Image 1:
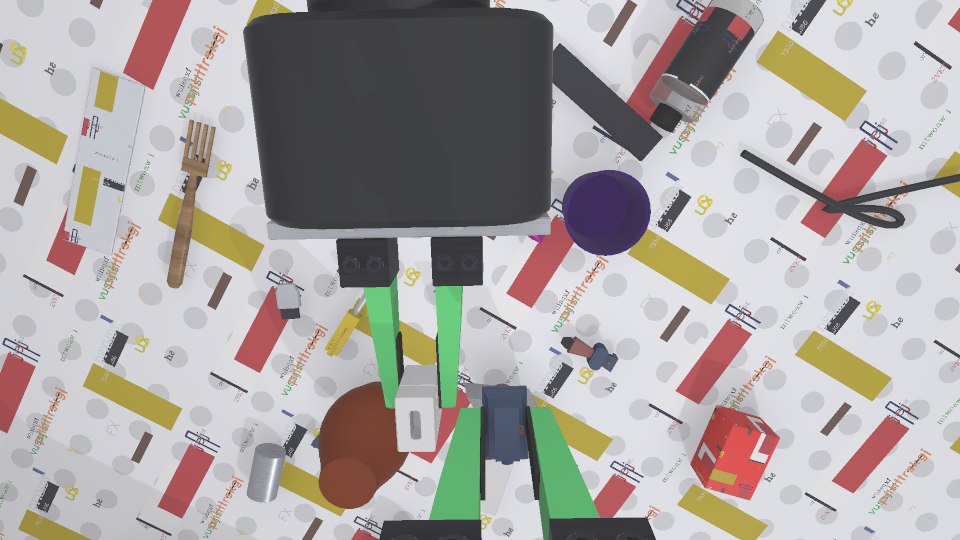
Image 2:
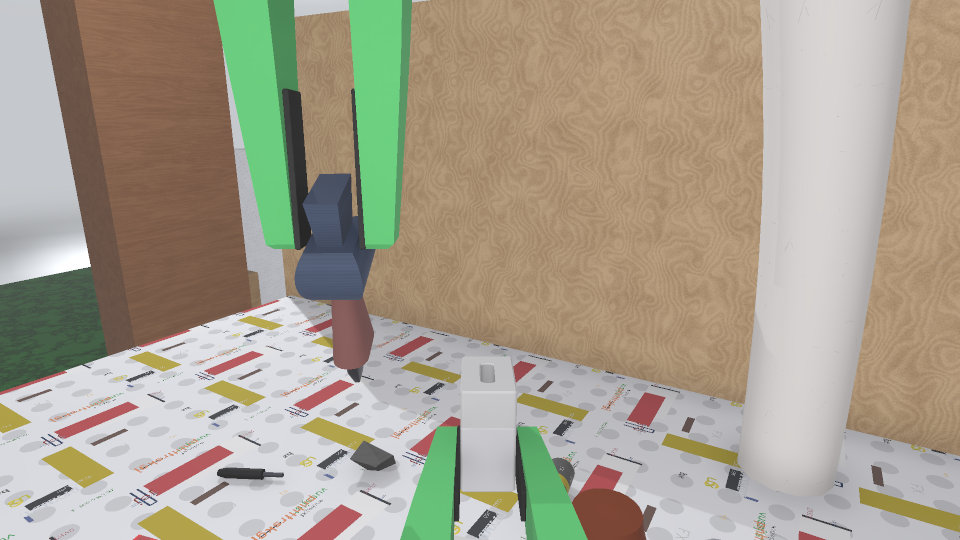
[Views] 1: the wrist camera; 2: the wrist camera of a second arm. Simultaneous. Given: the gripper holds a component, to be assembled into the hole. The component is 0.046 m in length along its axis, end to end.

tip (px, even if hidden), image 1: (501, 402)
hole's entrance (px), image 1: (415, 425)
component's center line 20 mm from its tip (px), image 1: (503, 414)
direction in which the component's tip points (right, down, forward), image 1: [0.01, 0.07, 1.00]
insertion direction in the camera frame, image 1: [0.02, -0.26, 0.97]
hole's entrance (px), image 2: (487, 372)
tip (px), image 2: (359, 374)
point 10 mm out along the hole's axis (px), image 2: (488, 334)
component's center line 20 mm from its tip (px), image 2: (347, 304)
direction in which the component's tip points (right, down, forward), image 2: [0.00, 0.84, 0.55]
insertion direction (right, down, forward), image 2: [-0.01, 0.97, 0.25]
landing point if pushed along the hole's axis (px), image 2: (360, 393)
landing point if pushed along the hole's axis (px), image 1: (501, 395)
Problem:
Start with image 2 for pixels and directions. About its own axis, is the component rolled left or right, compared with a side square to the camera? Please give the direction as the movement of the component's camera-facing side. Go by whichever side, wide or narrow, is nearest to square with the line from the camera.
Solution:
left
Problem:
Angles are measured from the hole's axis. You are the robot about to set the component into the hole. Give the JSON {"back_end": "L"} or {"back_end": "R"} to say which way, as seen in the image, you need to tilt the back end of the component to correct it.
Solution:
{"back_end": "R"}
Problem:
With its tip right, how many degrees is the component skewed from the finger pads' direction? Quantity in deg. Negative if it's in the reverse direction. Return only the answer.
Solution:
0
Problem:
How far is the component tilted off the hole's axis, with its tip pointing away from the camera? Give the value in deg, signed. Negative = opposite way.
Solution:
19
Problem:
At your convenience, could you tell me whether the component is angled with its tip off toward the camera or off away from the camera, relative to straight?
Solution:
Away
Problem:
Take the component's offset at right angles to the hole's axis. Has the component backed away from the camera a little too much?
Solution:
No
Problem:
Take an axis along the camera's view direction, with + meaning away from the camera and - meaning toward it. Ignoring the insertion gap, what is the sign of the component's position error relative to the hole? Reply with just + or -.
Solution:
-
